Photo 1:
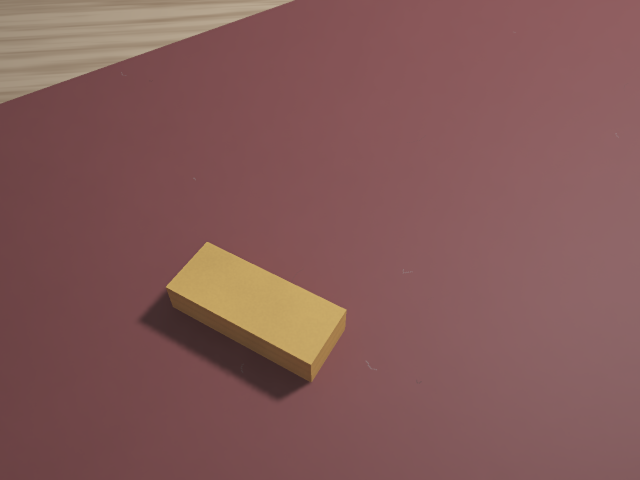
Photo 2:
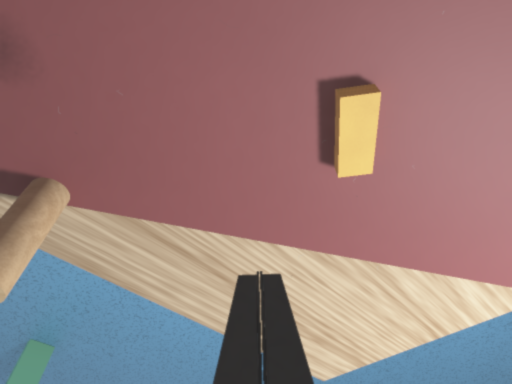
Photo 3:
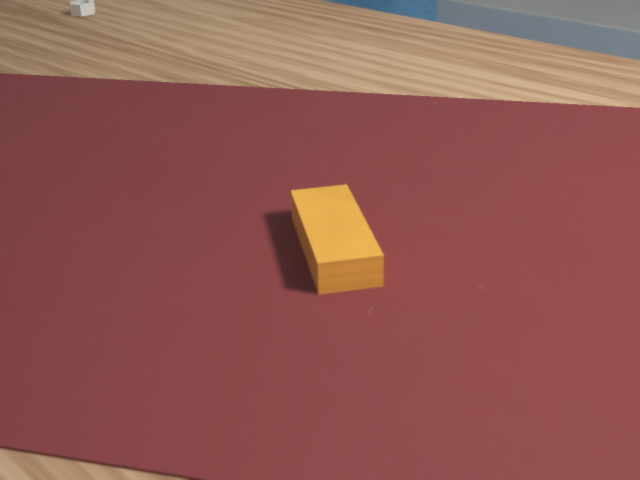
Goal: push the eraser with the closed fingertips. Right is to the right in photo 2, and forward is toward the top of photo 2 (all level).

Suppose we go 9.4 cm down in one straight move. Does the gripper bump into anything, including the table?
No
